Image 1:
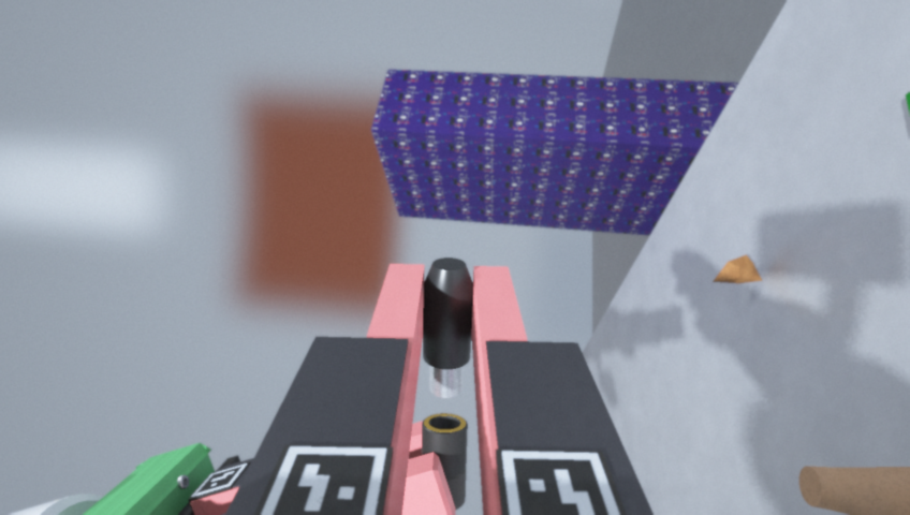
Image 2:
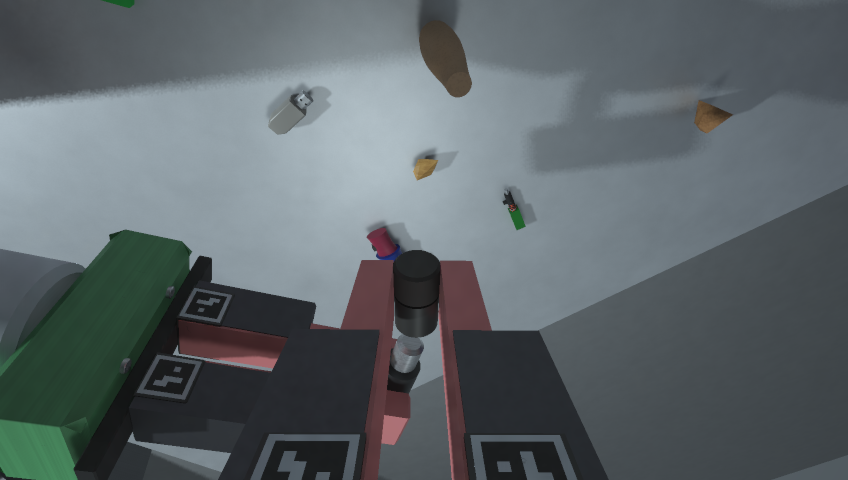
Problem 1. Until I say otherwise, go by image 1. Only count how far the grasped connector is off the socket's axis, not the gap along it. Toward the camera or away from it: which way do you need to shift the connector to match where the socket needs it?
Away

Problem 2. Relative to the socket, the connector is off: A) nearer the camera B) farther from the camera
A

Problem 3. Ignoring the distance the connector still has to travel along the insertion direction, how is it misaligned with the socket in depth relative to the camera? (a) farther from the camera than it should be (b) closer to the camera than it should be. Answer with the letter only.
b

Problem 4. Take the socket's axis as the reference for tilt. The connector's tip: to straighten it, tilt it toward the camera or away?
Toward, by 16°.

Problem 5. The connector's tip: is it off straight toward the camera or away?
Away, by 16°.

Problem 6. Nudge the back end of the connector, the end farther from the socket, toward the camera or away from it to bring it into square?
Away from it
